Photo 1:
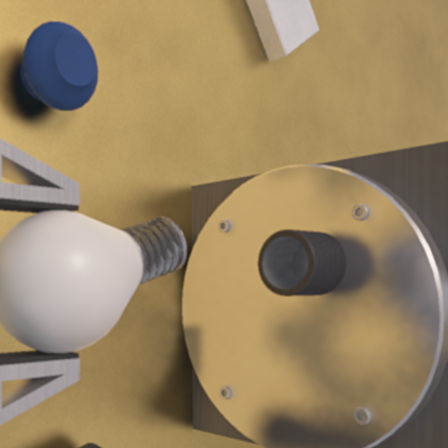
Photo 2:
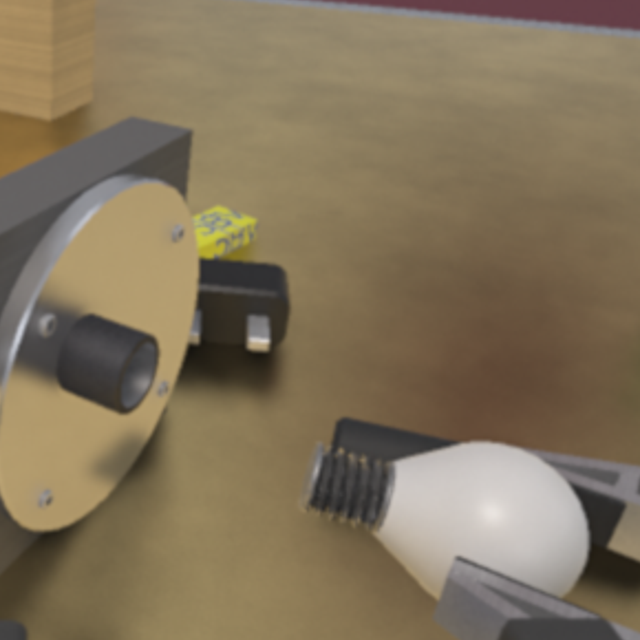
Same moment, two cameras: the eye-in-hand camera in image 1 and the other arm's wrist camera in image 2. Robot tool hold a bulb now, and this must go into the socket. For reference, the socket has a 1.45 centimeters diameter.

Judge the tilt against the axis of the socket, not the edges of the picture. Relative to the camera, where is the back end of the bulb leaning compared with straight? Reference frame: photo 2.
Away from the camera
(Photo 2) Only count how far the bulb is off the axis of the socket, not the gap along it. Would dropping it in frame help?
No
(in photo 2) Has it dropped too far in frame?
Yes
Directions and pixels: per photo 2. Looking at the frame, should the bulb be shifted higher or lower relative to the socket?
Higher
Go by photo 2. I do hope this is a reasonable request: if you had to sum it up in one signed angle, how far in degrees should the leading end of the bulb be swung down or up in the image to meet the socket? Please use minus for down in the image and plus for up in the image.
+6°
